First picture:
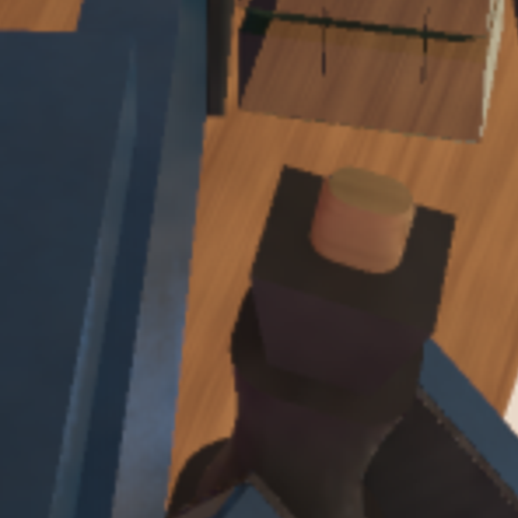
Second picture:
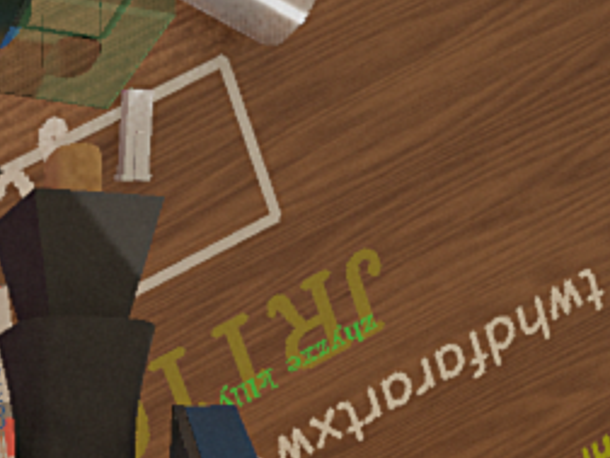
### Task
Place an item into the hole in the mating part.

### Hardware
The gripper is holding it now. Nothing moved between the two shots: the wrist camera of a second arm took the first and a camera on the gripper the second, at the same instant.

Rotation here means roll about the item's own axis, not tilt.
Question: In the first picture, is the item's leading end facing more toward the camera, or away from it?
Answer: Toward
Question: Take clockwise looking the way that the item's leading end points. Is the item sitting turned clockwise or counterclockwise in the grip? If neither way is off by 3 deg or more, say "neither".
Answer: Clockwise
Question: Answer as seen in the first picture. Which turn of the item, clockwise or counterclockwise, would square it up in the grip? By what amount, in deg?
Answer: Clockwise, 18 deg
